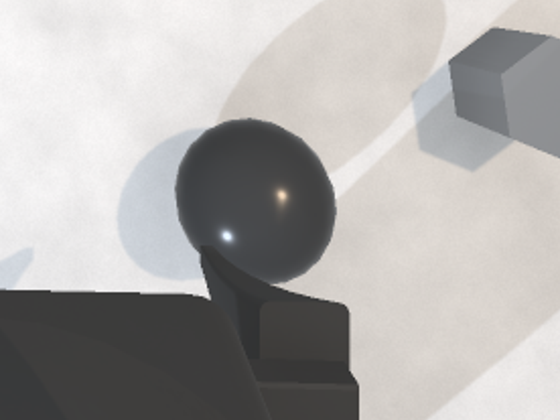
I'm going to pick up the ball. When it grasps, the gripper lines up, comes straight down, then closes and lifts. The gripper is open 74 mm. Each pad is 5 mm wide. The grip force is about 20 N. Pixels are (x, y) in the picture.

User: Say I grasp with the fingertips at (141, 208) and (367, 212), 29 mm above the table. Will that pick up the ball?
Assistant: Yes.
